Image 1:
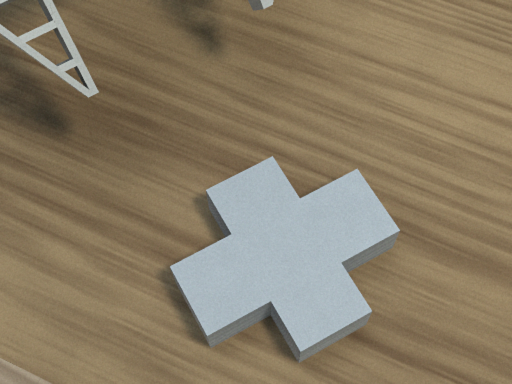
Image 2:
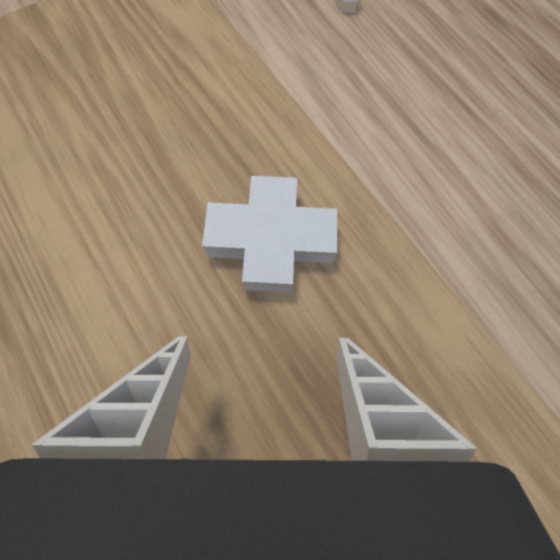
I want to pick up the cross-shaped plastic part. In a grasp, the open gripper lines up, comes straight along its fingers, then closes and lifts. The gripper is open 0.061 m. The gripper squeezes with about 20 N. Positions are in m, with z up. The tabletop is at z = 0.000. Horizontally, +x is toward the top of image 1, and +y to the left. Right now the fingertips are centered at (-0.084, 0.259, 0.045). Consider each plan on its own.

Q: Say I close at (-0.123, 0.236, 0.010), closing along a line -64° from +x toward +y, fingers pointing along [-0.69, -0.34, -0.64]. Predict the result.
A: It's held firmly, and lifts cleanly.

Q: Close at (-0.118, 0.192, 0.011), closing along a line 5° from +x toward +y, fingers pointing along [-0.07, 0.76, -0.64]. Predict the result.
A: A finger catches its edge, and pushes it aside.

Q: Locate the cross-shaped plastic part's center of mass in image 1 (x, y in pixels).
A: (285, 256)

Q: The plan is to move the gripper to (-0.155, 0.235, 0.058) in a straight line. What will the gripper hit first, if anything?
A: Nothing

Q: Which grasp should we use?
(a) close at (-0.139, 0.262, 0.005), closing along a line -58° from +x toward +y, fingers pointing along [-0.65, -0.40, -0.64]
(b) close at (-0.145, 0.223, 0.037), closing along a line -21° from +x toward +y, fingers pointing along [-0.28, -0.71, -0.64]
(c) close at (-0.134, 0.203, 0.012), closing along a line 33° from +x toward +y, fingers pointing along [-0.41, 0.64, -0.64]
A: (c)

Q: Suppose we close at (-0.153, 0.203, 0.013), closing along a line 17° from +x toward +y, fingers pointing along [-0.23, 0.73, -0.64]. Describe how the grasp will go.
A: A finger hits the cross-shaped plastic part on the way in.

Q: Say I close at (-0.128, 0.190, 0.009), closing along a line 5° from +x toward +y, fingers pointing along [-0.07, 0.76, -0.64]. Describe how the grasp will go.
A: It slips out as the fingers close.

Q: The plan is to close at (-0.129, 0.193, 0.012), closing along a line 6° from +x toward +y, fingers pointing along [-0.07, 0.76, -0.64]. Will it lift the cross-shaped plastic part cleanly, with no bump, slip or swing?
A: No

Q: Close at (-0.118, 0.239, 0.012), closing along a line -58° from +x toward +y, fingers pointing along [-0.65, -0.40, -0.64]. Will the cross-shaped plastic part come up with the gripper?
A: Yes.

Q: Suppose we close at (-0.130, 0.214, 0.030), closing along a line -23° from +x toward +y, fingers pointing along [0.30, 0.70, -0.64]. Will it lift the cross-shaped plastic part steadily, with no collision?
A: No

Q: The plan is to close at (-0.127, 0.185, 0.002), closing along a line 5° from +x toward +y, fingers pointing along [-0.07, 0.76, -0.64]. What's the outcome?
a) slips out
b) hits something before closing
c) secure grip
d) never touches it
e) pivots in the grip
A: b

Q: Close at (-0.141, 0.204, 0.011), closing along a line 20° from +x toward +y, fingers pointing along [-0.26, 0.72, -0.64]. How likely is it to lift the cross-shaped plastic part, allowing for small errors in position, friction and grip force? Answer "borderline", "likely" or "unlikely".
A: borderline
